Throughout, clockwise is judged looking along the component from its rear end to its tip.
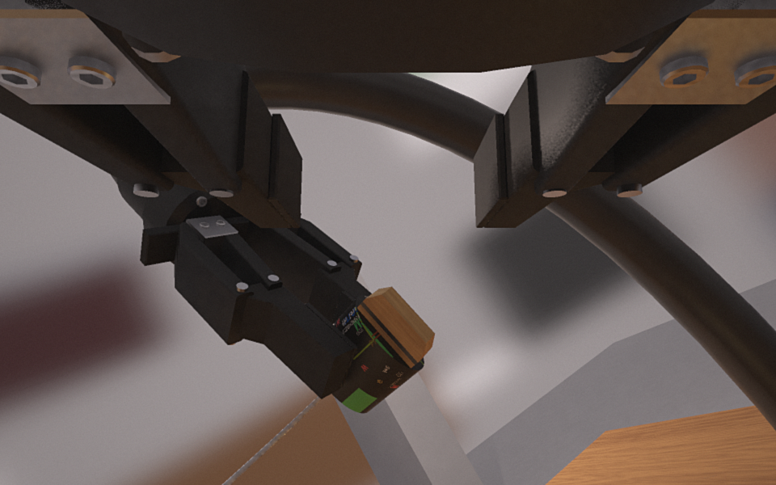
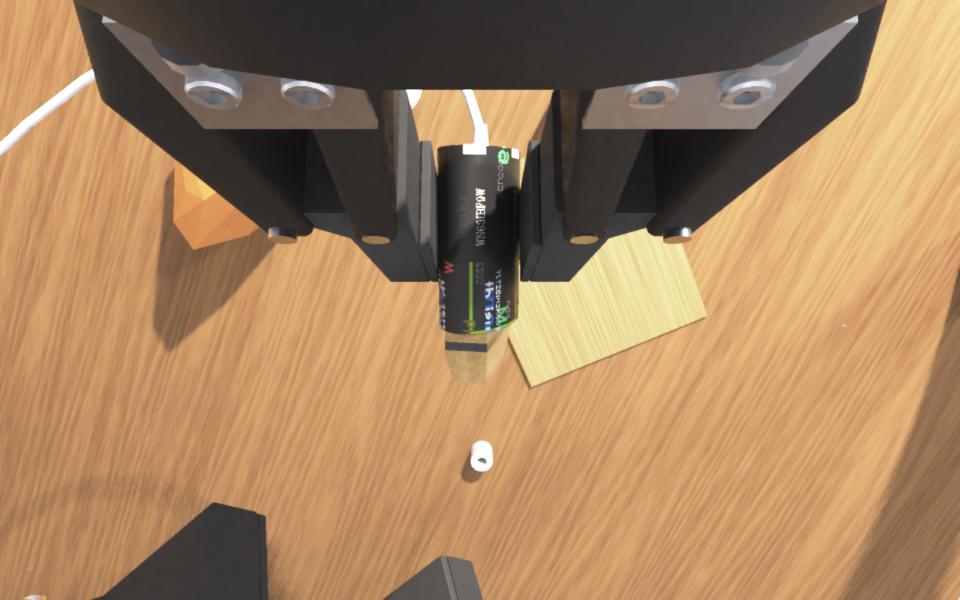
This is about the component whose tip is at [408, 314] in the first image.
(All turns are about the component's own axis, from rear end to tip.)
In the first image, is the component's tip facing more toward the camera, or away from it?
Toward
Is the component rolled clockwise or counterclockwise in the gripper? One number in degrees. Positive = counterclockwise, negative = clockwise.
-12
